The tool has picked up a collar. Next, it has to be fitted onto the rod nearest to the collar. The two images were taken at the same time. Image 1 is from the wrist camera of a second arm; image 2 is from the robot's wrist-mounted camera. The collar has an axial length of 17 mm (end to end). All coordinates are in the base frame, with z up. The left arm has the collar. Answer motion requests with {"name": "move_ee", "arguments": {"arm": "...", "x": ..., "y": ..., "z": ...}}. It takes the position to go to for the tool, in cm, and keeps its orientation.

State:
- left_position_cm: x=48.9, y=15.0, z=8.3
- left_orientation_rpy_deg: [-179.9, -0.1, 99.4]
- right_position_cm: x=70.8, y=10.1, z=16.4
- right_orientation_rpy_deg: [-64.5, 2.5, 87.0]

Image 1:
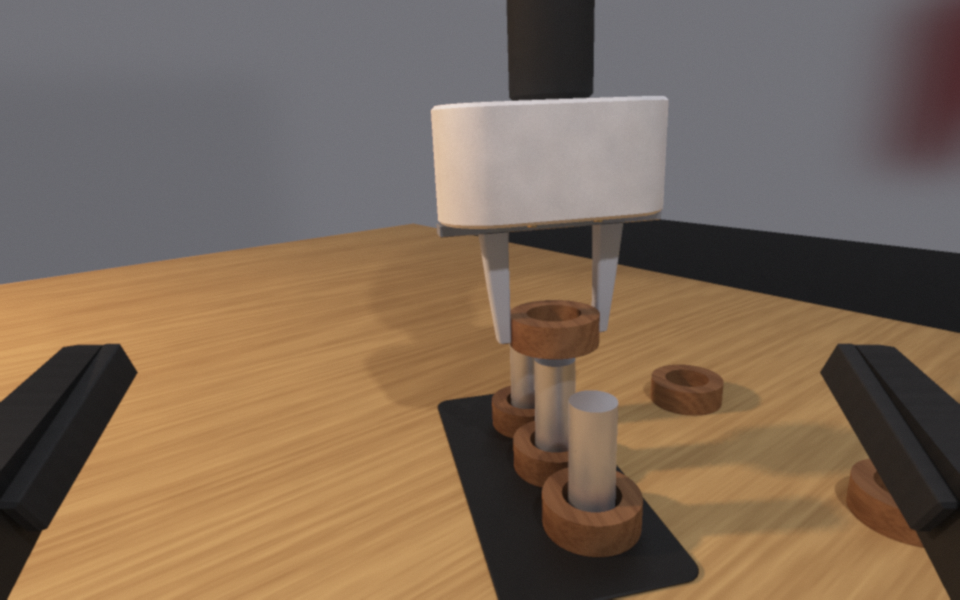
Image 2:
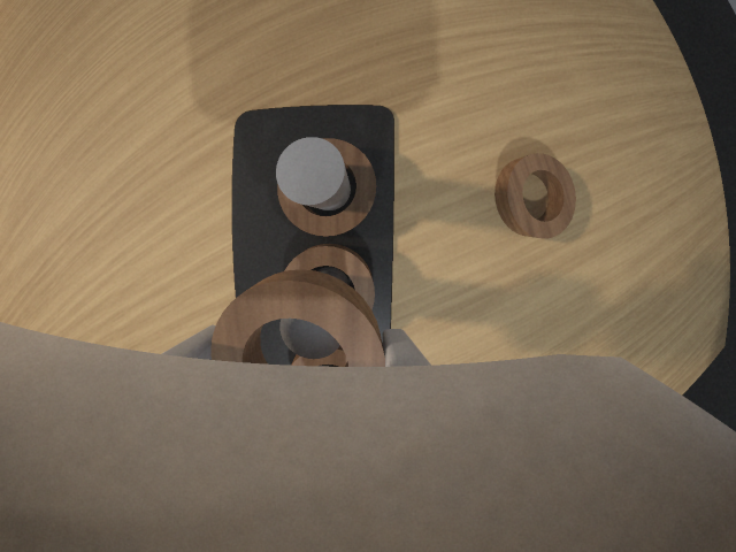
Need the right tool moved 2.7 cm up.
{"name": "move_ee", "arguments": {"arm": "right", "x": 70.8, "y": 10.1, "z": 19.1}}
